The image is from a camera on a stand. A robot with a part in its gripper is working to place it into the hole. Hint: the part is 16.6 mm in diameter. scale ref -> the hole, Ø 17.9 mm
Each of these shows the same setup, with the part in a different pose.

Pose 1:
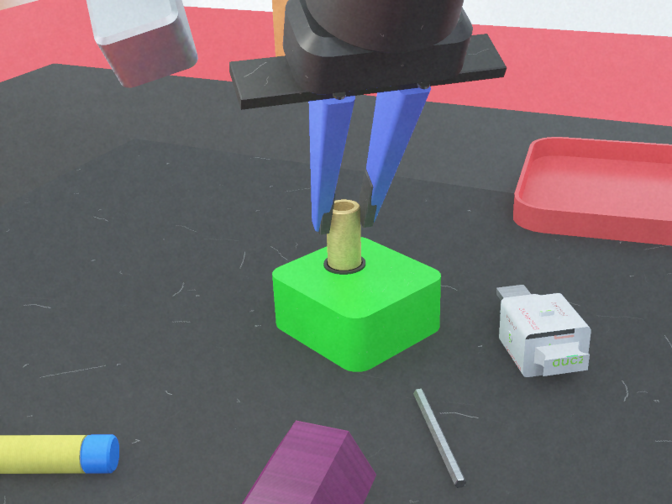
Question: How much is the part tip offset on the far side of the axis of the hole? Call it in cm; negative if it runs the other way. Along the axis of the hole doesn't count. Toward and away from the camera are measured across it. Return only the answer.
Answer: 0.00
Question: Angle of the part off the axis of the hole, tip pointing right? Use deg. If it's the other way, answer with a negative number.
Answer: 0
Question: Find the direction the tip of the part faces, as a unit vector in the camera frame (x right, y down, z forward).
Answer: [0.04, 0.89, 0.45]

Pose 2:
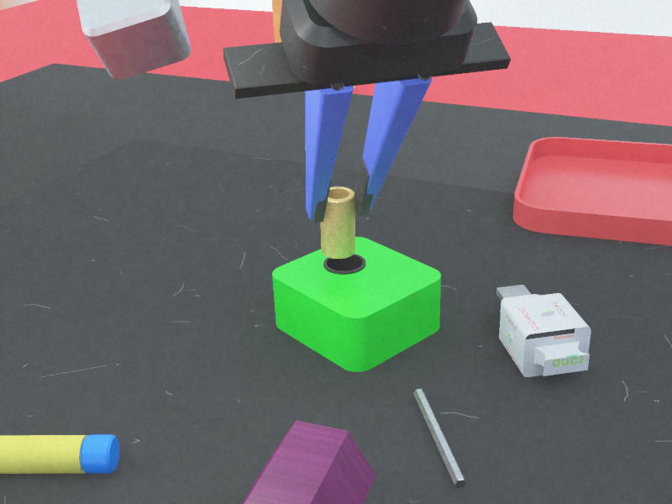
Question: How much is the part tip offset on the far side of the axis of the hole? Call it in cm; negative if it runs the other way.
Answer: -0.50
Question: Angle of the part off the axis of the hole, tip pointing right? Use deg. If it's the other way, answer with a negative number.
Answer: -1
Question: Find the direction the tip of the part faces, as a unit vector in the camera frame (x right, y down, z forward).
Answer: [0.01, 0.87, 0.49]

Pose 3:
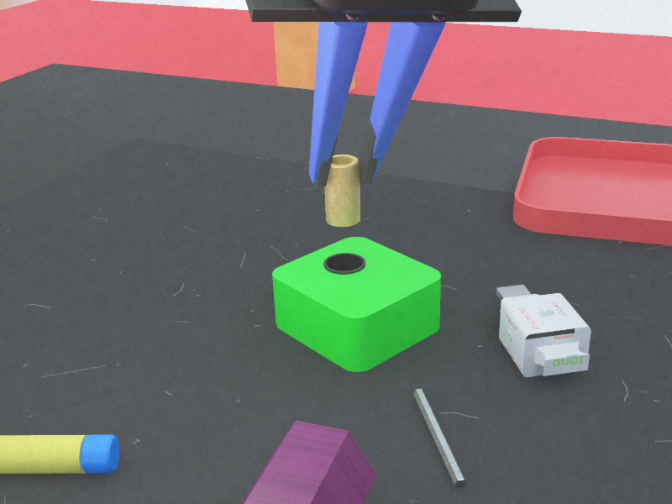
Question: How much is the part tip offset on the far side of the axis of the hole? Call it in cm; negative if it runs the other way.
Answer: -0.01
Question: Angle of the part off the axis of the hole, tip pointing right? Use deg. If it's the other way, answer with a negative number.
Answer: 0
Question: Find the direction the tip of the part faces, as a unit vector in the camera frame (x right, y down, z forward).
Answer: [0.04, 0.89, 0.46]

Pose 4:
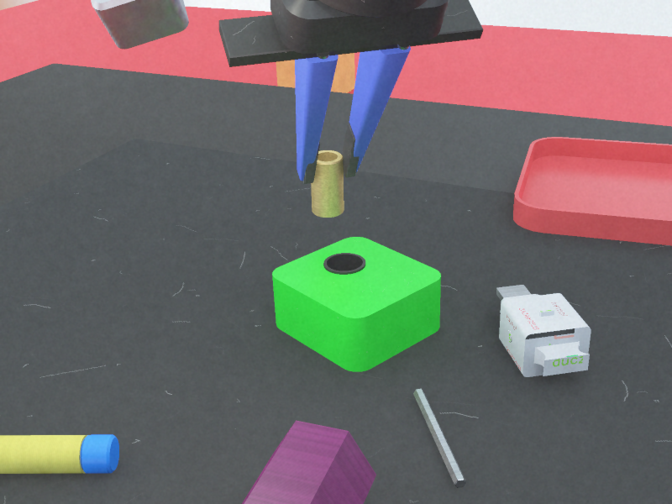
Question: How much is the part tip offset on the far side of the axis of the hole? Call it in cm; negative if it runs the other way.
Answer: 3.18
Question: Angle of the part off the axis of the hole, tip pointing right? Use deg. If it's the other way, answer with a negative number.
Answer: -1
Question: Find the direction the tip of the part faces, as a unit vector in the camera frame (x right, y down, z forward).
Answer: [0.02, 0.85, 0.52]

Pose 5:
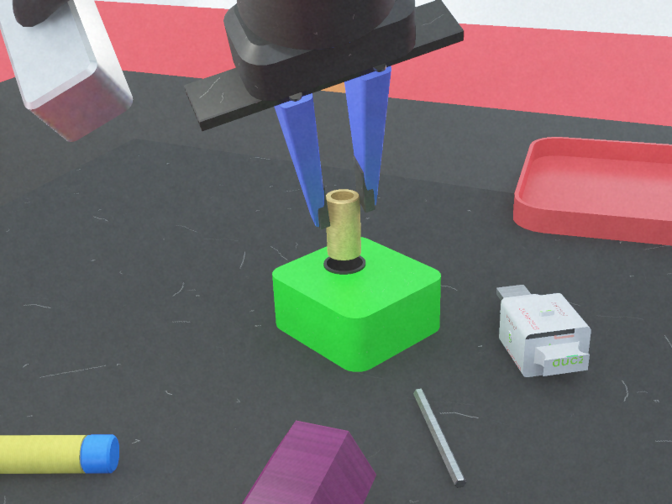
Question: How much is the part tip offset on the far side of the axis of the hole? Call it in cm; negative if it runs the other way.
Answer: -0.01
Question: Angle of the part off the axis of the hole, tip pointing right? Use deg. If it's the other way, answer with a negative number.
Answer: 0
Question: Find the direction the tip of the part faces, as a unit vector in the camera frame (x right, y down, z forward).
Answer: [0.04, 0.89, 0.45]

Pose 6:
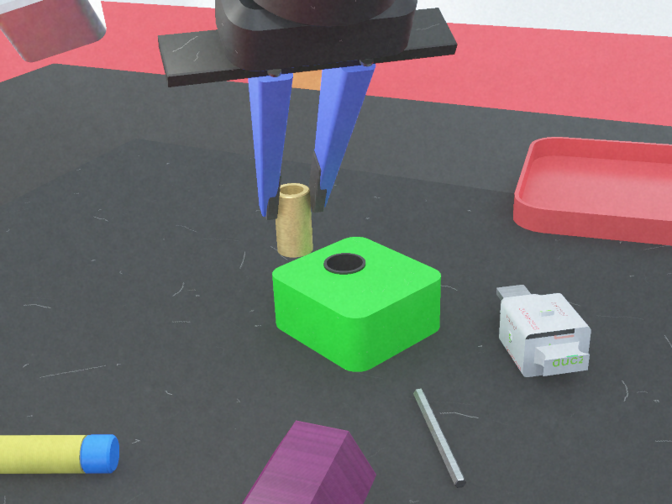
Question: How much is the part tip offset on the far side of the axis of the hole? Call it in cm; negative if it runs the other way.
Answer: -1.44
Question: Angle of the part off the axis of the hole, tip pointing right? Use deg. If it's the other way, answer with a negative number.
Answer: 0
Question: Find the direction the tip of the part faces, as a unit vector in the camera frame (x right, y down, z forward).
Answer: [0.04, 0.89, 0.45]
